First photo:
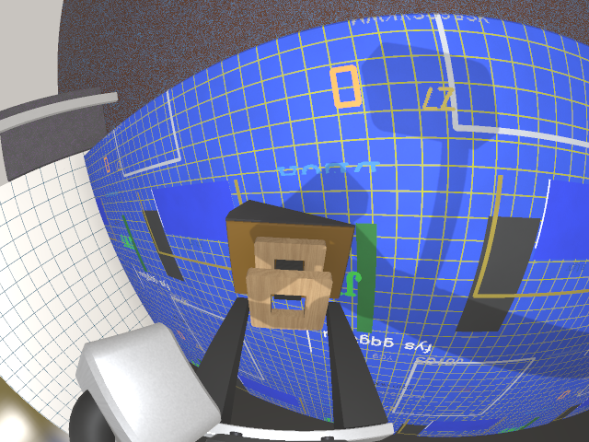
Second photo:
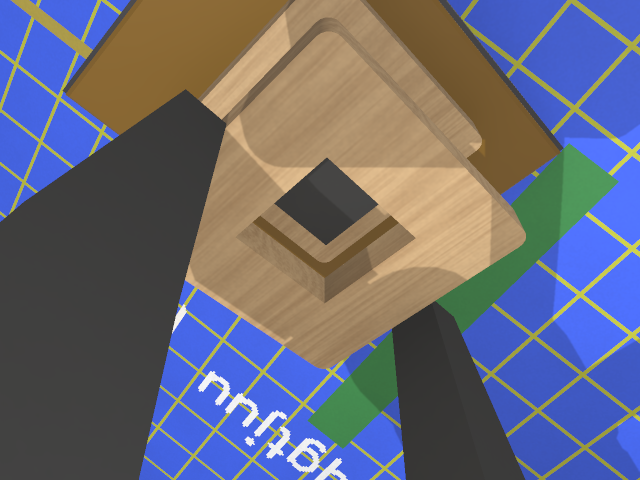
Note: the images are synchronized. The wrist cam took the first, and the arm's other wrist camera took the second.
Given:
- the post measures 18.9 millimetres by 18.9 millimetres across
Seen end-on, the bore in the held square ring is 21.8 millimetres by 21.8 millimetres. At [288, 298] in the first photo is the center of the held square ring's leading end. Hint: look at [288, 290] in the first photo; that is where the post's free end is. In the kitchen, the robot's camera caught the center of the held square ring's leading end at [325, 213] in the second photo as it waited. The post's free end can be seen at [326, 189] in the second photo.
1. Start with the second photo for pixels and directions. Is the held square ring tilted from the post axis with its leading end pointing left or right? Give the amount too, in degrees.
0 deg

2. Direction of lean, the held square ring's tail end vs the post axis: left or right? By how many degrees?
0 deg

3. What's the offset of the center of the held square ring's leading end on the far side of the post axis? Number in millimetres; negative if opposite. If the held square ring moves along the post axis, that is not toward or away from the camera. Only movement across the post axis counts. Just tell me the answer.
1.0

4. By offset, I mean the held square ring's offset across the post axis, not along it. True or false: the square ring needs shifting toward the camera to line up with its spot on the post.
True
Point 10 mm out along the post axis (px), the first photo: [287, 301]
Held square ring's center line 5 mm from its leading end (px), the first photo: [288, 304]
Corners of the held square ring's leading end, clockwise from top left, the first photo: [247, 267], [331, 271], [321, 322], [253, 319]
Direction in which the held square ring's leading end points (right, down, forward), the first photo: [0.02, -0.47, 0.88]
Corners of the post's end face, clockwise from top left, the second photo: [256, 189], [327, 124], [397, 190], [326, 245]
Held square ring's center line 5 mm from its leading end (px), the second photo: [325, 230]
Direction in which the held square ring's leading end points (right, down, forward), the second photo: [0.00, -0.60, 0.80]
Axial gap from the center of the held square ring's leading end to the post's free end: 6.6 mm
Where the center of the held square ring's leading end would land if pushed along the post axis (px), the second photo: [325, 194]
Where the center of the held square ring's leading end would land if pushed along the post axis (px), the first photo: [288, 291]

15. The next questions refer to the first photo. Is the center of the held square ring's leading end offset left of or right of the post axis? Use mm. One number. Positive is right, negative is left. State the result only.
0.5

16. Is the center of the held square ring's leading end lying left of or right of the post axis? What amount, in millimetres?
Right, 0.5 mm
